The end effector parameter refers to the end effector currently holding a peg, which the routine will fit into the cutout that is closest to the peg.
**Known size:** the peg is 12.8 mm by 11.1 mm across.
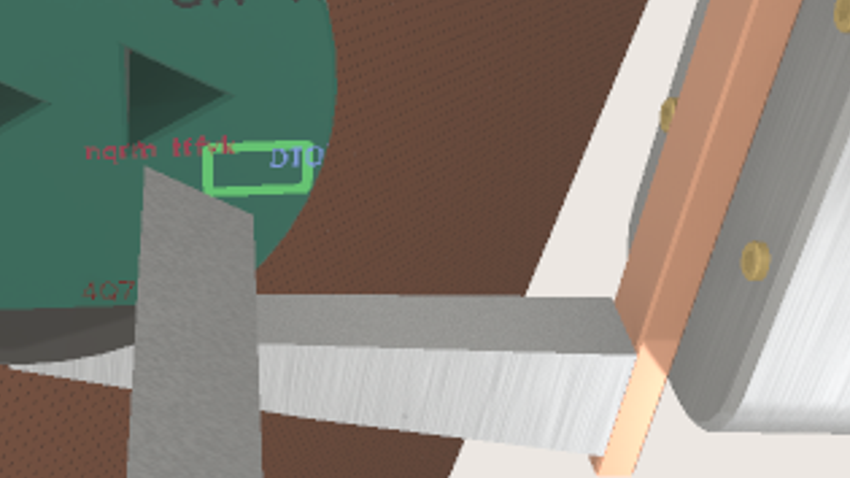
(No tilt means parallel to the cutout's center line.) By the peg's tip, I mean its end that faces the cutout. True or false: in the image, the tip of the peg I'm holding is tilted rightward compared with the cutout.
True

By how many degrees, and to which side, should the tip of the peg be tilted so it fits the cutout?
2° to the left

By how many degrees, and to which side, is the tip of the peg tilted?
2° to the right

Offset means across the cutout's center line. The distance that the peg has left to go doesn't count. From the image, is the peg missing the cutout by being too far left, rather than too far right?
No

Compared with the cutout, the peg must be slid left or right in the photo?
Left
